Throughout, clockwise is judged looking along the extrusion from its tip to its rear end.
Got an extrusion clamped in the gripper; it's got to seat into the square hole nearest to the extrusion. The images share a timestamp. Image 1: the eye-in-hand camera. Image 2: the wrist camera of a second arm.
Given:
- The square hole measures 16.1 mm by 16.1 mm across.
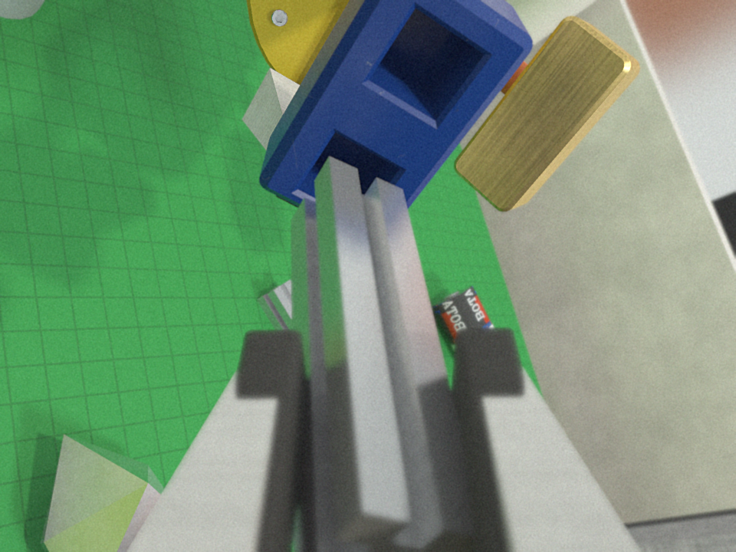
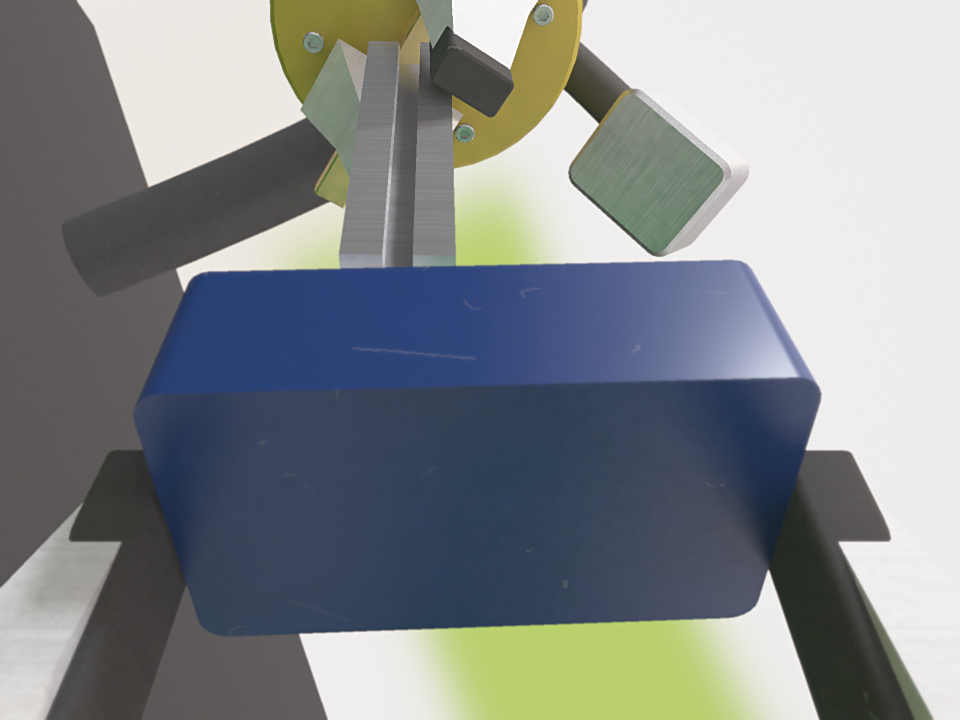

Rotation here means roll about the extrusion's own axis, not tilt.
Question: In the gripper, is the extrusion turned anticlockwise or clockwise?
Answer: Anticlockwise
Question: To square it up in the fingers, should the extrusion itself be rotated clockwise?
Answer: Yes
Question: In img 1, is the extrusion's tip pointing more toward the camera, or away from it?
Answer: Away
